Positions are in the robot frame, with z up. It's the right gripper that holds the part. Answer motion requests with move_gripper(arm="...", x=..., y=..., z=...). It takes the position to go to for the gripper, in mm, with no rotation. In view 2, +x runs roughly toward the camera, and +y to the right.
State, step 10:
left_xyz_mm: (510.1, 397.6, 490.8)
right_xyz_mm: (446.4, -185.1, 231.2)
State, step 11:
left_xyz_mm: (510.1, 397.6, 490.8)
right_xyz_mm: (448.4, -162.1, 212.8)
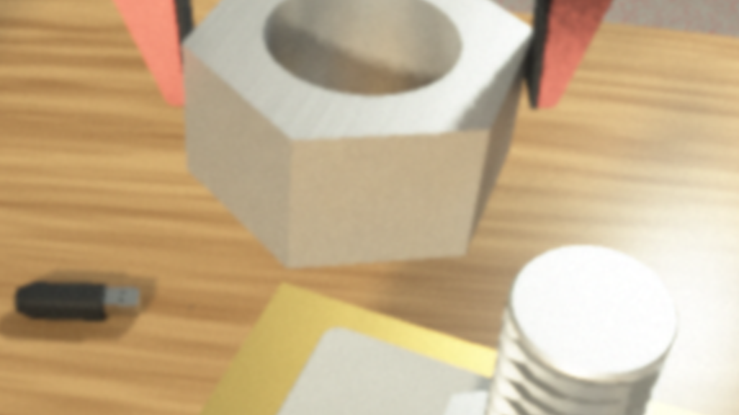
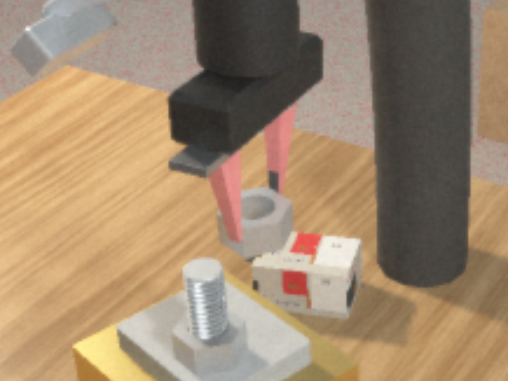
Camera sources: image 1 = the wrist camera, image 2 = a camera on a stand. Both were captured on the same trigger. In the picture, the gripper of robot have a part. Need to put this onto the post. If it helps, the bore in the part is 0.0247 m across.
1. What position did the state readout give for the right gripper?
(448.4, -162.1, 212.8)

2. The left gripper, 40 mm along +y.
move_gripper(arm="left", x=510.1, y=437.6, z=490.8)
